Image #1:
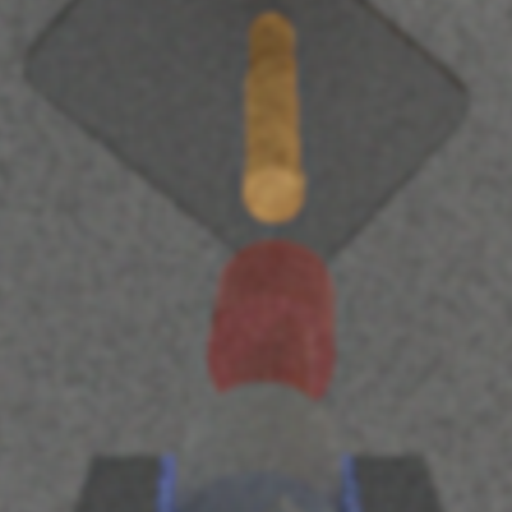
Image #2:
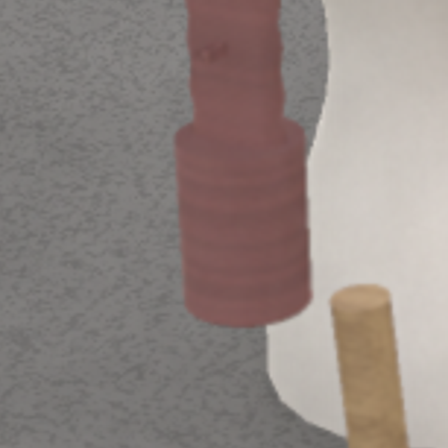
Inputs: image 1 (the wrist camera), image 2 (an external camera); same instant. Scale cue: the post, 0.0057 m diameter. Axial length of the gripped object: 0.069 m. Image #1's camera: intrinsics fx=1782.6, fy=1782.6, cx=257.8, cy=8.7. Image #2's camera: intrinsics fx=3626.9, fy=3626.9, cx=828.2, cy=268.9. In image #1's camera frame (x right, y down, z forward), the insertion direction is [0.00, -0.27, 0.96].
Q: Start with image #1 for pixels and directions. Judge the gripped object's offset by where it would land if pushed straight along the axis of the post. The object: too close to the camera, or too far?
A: Too far
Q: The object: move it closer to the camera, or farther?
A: Closer
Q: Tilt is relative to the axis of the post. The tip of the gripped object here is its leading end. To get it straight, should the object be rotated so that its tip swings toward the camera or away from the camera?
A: Toward the camera
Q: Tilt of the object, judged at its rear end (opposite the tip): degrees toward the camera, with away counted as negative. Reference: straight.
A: 4°
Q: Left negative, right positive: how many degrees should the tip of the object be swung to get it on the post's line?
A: -2°
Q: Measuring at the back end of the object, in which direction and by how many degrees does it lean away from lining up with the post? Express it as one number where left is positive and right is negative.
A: +2°
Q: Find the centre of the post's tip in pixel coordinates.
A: (273, 195)
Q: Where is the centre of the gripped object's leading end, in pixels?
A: (275, 294)
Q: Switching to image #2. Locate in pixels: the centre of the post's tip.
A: (360, 297)
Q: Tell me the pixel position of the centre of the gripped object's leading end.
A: (248, 302)
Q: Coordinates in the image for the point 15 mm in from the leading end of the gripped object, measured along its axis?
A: (240, 152)
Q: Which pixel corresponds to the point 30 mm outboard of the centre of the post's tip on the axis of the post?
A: (322, 0)
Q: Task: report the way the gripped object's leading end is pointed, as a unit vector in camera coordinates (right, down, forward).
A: [-0.02, 0.91, 0.41]
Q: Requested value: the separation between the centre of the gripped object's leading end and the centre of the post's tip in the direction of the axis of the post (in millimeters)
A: 1.2
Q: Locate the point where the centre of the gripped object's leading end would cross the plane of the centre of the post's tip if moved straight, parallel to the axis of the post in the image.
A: (250, 313)
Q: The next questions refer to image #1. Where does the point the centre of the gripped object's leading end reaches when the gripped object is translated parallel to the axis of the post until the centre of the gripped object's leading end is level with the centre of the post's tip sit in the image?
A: (275, 289)
